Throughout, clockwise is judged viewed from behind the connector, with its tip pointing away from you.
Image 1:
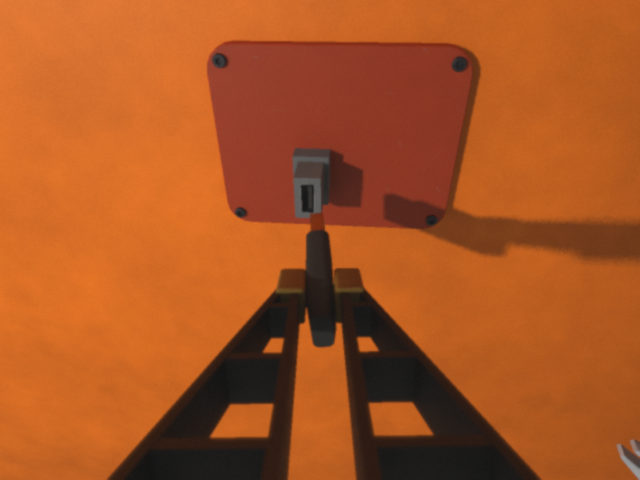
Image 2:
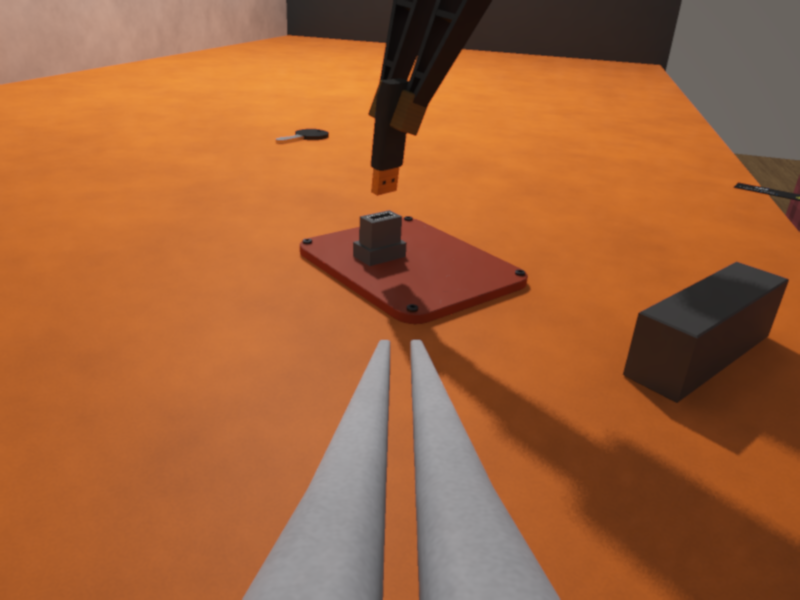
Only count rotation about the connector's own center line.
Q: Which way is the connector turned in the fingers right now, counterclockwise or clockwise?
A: Counterclockwise
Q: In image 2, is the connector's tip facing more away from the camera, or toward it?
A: Away
